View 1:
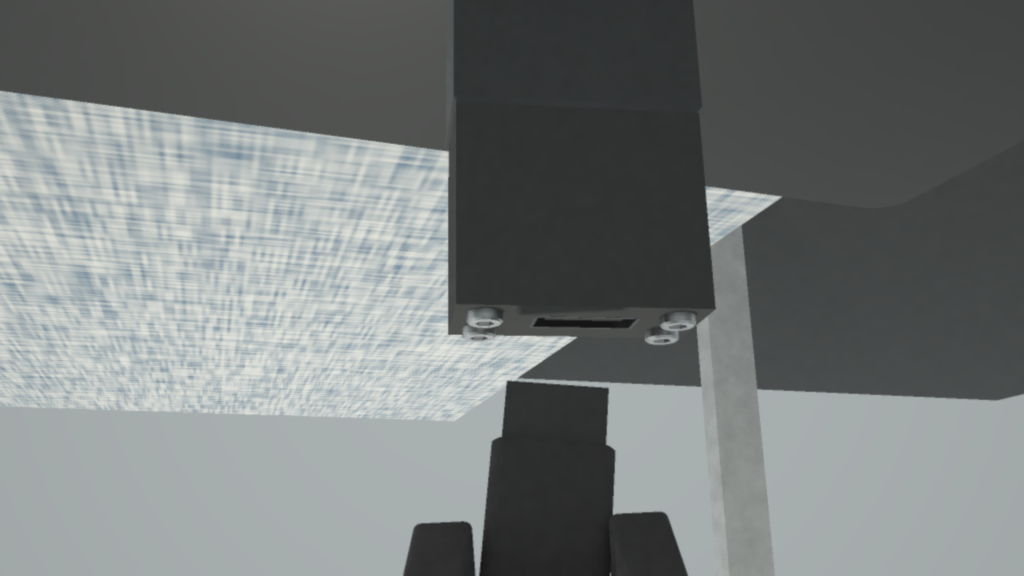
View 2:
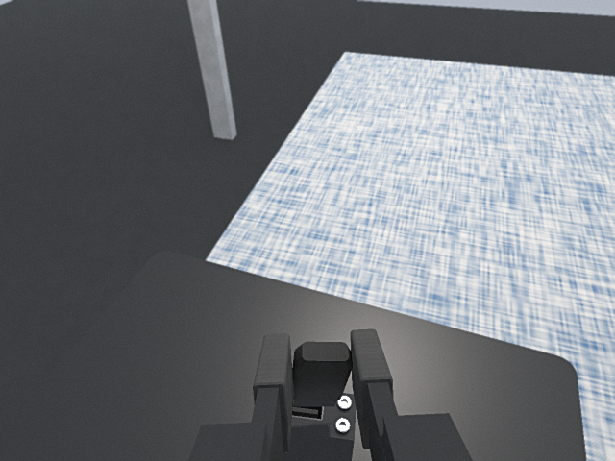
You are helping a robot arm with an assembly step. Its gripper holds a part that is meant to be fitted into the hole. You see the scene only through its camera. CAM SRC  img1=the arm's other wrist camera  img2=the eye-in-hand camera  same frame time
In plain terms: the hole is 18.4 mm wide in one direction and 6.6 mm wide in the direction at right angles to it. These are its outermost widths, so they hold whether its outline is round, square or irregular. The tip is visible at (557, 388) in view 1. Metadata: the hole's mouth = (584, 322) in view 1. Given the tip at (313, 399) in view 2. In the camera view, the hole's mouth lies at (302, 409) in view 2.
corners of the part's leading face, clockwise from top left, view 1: (506, 379), (609, 387), (606, 397), (507, 390)
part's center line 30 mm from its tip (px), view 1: (545, 560)
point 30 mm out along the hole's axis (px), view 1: (591, 487)
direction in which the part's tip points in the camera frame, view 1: [0.08, -0.92, 0.38]
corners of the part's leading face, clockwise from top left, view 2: (292, 392), (333, 392), (334, 407), (292, 406)
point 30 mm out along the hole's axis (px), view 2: (299, 377)
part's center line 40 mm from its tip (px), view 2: (323, 359)
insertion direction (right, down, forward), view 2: [0.02, 0.73, 0.68]
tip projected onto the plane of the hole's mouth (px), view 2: (313, 412)
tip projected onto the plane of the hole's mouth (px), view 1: (555, 321)

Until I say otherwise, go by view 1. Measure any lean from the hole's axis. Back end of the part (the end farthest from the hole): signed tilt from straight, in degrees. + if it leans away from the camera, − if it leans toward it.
-5°

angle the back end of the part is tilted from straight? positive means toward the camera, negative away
+5°

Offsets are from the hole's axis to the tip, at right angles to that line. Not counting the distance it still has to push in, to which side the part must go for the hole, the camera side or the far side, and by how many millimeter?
To the far side, 1.6 mm.

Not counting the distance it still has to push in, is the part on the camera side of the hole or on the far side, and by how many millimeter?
On the camera side, 1.6 mm.

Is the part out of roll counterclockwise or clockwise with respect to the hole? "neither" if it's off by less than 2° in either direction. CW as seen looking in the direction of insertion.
counterclockwise

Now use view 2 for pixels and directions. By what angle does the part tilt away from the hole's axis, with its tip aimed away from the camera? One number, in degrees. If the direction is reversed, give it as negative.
5

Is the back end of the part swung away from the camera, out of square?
No
